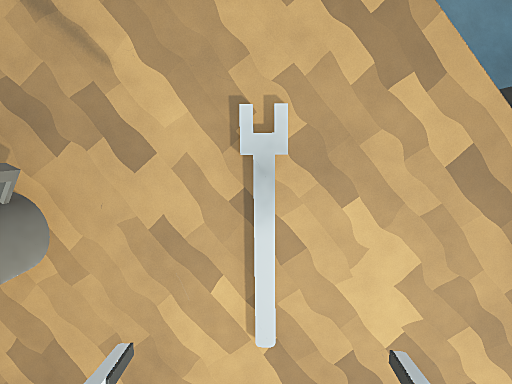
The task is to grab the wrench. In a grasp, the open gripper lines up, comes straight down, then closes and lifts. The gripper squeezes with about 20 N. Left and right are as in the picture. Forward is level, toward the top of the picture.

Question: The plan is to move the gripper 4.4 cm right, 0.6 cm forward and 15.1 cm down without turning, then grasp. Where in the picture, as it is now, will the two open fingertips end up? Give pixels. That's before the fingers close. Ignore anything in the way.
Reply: (265, 223) and (370, 225)

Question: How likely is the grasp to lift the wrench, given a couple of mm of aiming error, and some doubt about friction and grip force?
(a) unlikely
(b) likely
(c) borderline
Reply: a
